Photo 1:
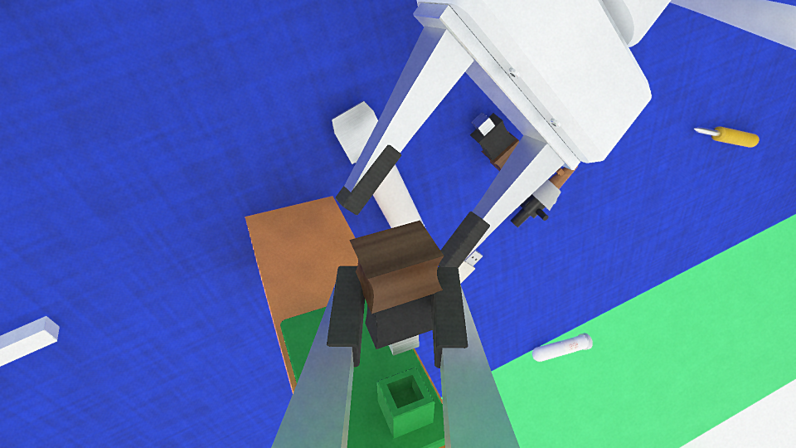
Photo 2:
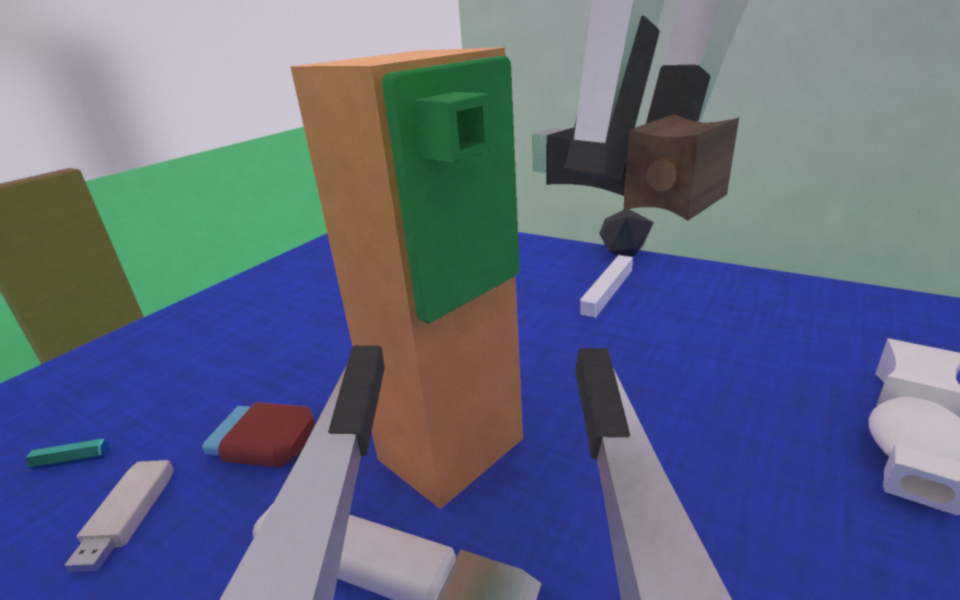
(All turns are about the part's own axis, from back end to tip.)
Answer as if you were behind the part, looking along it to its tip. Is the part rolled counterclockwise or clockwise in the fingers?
counterclockwise
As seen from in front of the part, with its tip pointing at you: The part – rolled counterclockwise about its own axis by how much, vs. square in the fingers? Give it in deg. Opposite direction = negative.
-22
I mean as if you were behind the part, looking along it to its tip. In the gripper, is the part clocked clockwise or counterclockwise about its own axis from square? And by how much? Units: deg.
counterclockwise, 22 deg
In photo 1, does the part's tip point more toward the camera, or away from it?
away
